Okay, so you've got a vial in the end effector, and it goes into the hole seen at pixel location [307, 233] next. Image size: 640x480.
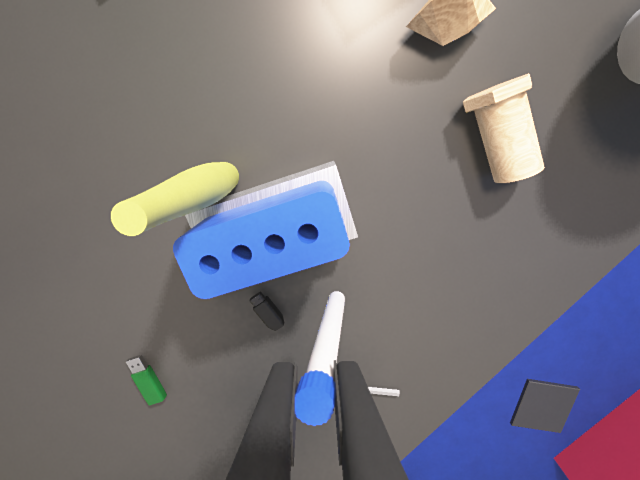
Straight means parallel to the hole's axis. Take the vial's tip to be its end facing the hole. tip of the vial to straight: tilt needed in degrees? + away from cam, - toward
-9°
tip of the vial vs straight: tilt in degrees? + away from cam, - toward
+9°
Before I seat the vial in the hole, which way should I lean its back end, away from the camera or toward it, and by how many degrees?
Away from the camera, by 9 degrees.
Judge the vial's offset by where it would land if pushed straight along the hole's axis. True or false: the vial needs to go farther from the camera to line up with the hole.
False
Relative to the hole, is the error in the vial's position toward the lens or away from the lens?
Away from the lens
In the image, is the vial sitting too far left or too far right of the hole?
Right
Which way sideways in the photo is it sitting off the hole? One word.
right
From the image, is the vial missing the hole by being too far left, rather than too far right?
No
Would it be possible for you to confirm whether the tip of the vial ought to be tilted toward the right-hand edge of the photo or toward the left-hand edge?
It ought to be tilted toward the left-hand edge.
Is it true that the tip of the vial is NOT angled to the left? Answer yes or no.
yes
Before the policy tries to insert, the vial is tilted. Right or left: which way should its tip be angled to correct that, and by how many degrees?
Left, 6 degrees
